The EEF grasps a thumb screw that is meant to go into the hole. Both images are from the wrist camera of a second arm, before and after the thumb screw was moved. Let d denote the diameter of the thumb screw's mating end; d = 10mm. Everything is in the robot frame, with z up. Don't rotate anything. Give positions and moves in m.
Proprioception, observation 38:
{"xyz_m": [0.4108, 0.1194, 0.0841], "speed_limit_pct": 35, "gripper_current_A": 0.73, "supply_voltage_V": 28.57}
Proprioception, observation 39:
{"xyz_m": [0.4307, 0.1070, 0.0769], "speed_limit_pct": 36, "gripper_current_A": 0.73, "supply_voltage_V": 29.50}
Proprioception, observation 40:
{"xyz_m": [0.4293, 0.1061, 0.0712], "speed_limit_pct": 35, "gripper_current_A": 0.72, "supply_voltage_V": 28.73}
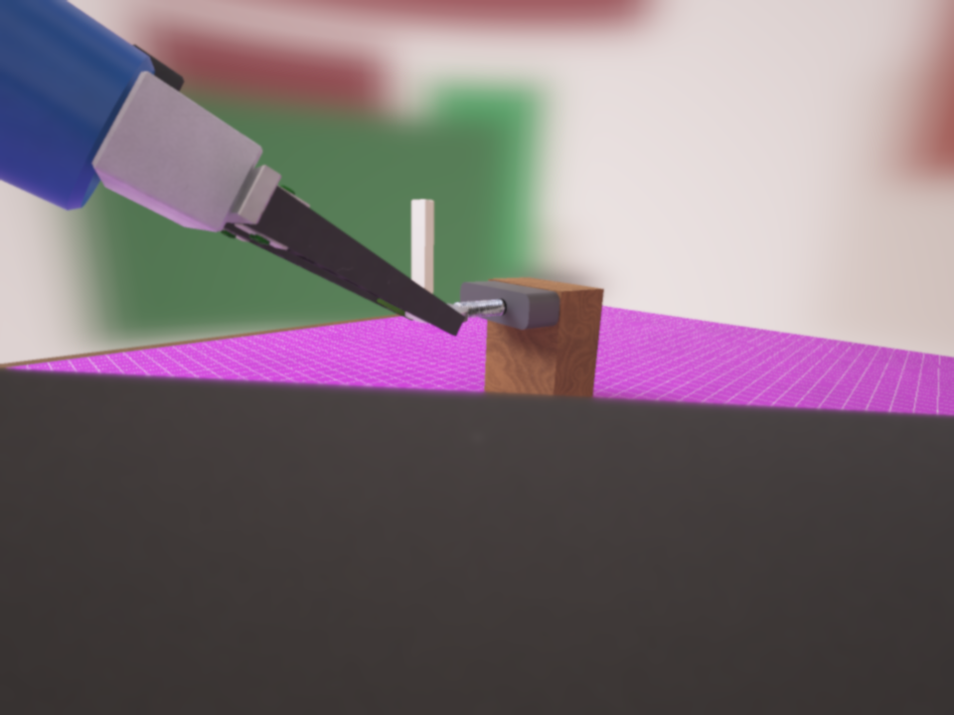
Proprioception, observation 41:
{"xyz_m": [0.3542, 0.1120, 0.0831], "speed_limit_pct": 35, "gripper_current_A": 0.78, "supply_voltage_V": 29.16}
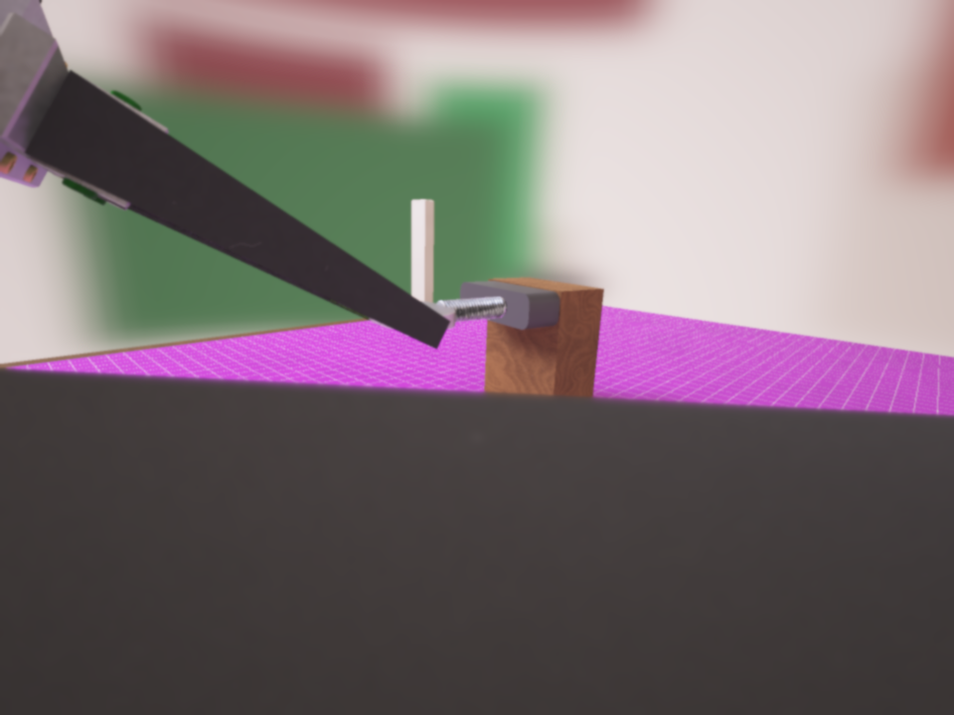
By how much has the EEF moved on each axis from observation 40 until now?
[-0.0751, 0.0059, 0.0119]
